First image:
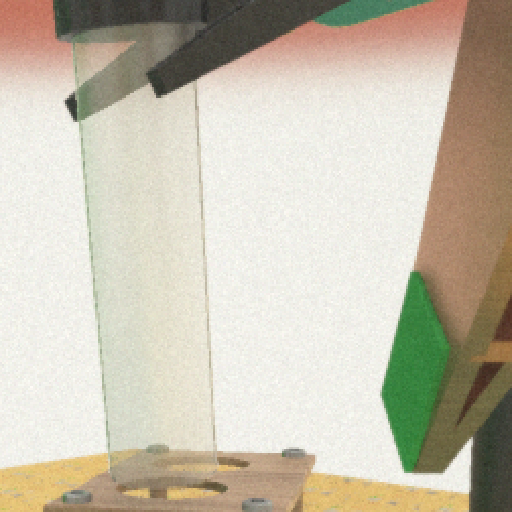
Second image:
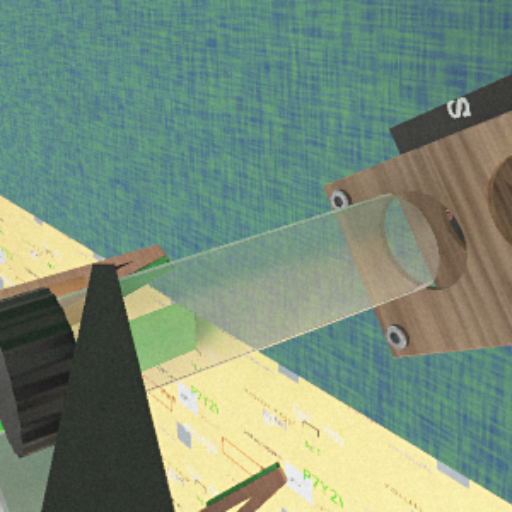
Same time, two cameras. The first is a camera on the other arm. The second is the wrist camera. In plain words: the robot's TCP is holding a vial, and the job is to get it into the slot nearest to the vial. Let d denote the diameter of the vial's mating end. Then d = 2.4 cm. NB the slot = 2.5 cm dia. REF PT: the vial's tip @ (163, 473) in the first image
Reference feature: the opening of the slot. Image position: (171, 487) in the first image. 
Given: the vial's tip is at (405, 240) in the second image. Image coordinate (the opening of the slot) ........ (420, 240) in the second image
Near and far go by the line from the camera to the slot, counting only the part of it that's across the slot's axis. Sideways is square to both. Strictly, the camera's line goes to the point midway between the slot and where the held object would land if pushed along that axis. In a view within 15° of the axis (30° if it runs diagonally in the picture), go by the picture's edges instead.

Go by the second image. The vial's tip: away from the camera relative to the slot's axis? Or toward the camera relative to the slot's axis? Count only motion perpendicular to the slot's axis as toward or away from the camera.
away
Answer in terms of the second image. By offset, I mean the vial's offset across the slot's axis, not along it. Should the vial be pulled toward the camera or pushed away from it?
pulled
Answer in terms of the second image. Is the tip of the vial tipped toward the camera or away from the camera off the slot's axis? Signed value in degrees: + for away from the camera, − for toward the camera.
-10
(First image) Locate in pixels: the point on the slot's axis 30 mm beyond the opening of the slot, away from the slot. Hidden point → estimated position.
(170, 352)
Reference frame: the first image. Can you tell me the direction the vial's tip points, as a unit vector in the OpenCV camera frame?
[0.08, 0.96, 0.27]
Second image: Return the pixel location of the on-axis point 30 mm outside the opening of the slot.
(337, 274)
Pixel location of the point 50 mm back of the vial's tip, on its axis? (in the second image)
(232, 299)
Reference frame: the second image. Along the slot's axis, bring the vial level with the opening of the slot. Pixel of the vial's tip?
(413, 236)
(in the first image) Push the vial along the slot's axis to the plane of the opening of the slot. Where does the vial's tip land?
(163, 488)
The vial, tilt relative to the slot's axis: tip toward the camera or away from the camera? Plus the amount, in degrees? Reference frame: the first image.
away, 10°
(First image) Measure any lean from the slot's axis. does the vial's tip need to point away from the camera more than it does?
no
